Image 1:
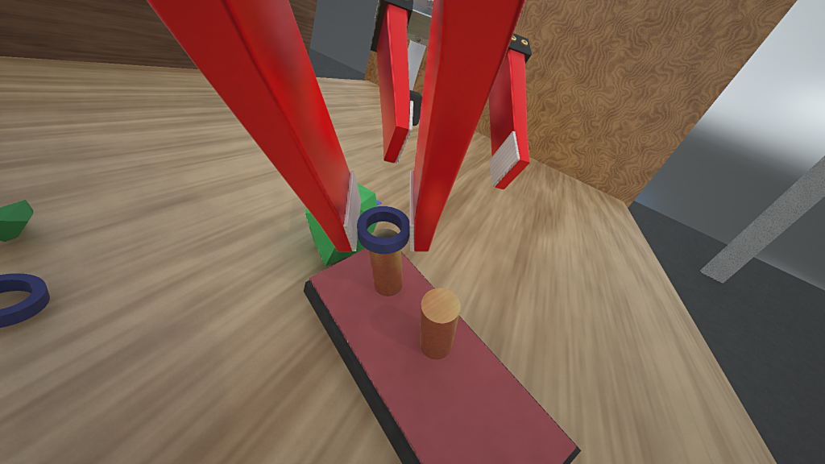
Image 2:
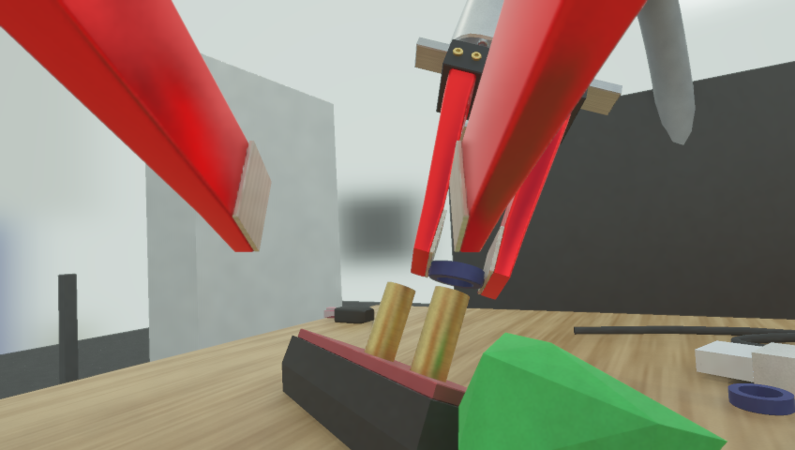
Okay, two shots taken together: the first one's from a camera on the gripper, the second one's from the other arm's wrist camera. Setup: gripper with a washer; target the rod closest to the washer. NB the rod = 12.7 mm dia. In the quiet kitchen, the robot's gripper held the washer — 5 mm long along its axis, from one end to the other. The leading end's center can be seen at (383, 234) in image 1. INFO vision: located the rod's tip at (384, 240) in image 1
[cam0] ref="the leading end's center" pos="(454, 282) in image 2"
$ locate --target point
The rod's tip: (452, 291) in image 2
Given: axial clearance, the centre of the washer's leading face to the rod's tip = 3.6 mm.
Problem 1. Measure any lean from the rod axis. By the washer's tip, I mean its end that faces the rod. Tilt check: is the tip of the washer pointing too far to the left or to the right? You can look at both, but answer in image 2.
right
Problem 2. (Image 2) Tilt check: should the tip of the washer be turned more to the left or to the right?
left
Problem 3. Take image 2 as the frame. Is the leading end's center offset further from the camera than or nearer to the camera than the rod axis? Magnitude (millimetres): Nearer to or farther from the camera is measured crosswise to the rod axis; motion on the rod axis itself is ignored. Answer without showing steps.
0.1 mm nearer
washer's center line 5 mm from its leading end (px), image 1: (384, 225)
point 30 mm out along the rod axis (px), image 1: (377, 177)
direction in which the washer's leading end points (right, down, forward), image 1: [-0.10, 0.67, 0.73]
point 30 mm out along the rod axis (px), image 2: (474, 215)
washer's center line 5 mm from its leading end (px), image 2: (457, 268)
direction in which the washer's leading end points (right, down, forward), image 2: [-0.22, 0.94, -0.27]
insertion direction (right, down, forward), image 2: [-0.31, 0.91, -0.26]
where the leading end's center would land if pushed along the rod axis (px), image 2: (452, 291)
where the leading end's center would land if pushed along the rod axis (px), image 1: (384, 240)
